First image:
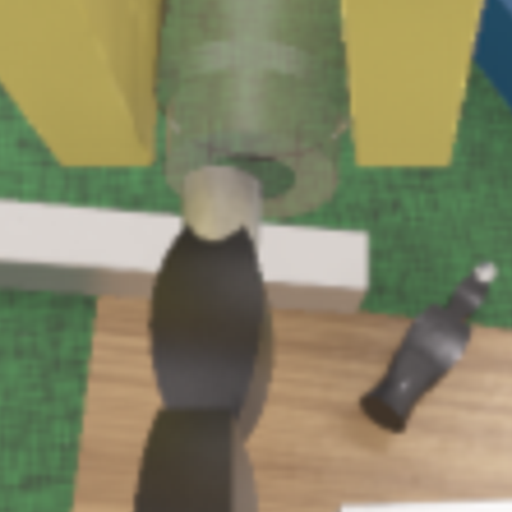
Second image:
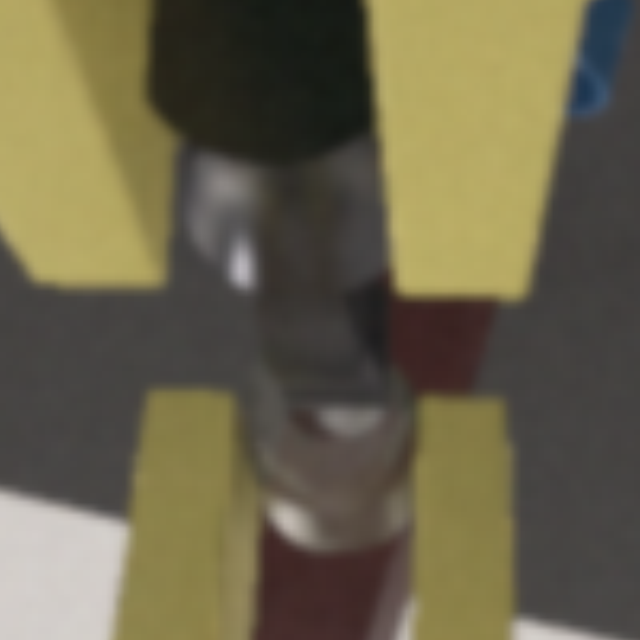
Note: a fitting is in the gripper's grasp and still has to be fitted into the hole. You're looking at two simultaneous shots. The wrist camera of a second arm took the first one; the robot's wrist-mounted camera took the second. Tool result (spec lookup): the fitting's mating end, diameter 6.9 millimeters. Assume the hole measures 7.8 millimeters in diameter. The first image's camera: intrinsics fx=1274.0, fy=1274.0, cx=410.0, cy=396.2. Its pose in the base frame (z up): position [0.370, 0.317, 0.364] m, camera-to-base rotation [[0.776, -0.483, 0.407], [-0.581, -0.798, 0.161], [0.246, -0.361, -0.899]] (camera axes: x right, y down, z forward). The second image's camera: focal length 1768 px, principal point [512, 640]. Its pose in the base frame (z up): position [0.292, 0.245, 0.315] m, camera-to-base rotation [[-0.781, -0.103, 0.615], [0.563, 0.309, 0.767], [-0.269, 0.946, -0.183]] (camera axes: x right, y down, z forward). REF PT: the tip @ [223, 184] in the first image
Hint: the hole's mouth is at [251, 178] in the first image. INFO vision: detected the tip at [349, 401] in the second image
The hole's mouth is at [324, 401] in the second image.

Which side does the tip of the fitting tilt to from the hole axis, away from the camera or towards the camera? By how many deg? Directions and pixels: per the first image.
0 deg
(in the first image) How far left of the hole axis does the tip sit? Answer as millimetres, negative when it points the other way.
2
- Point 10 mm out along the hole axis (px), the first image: [246, 280]
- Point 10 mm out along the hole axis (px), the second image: [315, 364]
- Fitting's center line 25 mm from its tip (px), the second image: [327, 298]
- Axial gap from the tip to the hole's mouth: 1 mm
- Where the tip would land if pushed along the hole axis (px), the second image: [349, 403]
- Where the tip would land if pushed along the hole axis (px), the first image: [223, 177]
